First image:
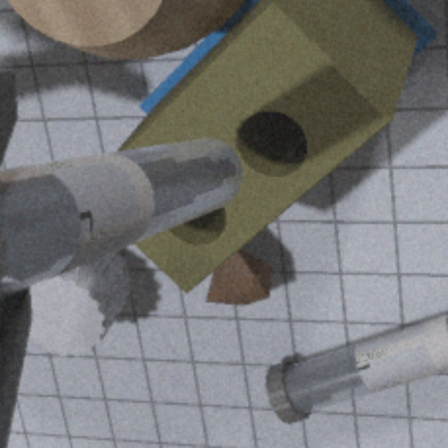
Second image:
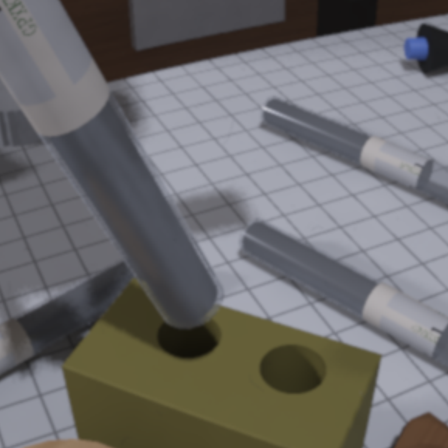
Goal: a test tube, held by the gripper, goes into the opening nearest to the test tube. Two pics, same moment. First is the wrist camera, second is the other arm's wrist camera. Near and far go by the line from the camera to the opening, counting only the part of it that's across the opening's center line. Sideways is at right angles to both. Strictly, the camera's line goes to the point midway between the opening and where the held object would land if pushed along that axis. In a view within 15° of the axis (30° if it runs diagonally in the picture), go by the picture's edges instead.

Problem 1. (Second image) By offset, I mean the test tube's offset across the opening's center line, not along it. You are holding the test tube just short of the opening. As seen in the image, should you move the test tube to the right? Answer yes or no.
No

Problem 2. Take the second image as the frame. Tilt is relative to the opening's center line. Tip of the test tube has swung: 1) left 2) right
2

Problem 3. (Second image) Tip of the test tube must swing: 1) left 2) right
1

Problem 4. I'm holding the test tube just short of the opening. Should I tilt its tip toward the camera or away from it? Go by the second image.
Toward the camera.

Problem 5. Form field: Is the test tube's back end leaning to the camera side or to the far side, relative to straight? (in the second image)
The back end leans 6.2° to the camera side.

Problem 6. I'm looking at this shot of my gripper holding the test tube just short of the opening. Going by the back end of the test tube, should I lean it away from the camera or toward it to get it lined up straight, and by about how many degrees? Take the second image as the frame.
Away from the camera, 6.2°

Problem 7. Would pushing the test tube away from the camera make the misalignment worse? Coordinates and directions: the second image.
No

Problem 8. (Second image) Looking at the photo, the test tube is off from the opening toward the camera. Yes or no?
Yes
